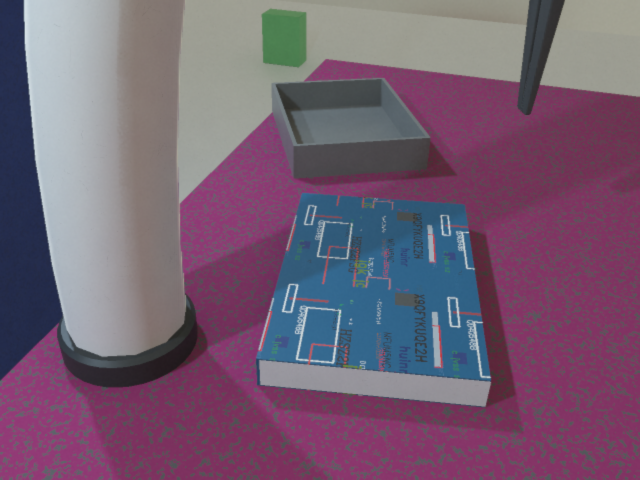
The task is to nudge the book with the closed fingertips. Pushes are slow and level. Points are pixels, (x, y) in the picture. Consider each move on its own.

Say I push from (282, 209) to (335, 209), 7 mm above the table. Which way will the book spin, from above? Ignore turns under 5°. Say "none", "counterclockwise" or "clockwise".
clockwise

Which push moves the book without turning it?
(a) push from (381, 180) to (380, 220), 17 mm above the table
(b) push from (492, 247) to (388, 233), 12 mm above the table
(a)

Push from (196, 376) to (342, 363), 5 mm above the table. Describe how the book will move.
It slides, and turns counterclockwise by about 20° (seen from above).

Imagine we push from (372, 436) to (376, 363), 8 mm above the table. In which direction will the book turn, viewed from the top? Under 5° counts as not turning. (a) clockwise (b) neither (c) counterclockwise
b

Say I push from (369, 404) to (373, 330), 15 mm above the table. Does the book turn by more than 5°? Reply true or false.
false
